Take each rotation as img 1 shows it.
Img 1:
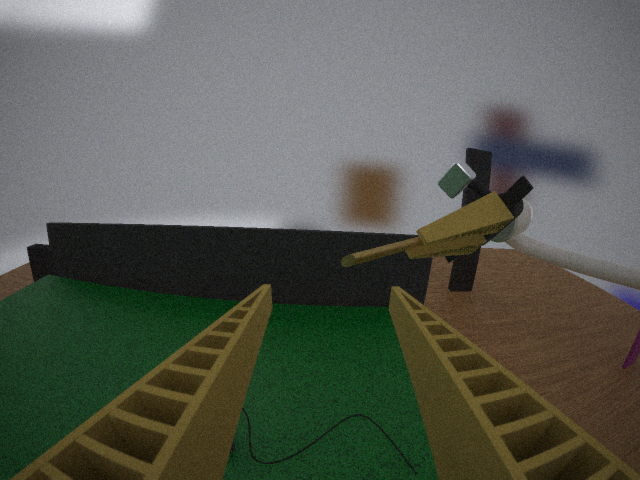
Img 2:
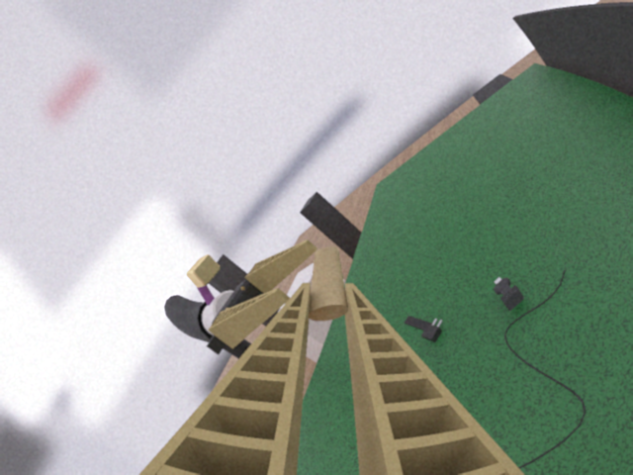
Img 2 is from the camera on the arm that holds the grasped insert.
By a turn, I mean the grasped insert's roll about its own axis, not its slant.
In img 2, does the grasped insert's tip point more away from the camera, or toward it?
away
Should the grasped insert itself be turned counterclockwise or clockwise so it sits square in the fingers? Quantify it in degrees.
15° counterclockwise
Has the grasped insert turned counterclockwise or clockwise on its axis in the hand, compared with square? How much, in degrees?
15° clockwise
